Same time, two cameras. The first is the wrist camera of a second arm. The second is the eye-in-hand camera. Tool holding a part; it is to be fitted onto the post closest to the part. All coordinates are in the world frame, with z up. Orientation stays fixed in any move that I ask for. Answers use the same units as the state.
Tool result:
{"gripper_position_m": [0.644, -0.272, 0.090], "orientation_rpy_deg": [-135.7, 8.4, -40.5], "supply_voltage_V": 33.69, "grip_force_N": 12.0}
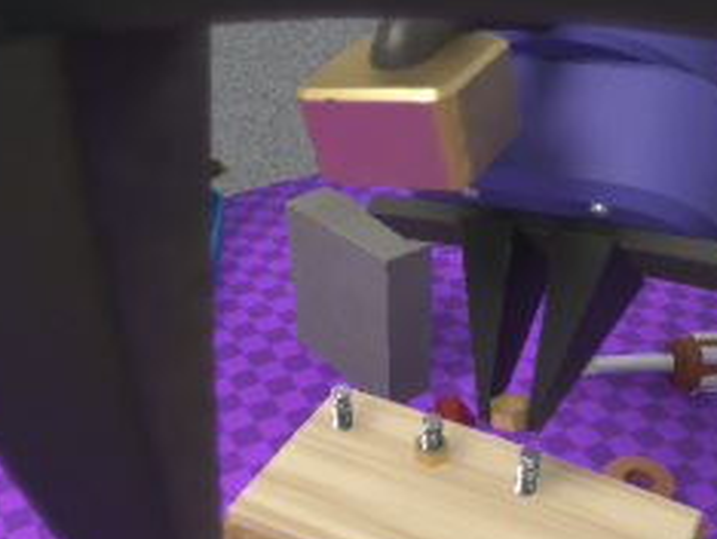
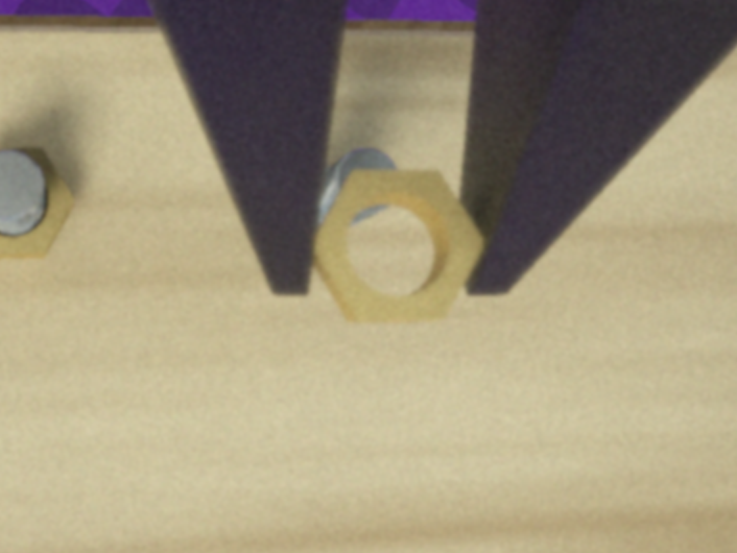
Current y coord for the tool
-0.272 m
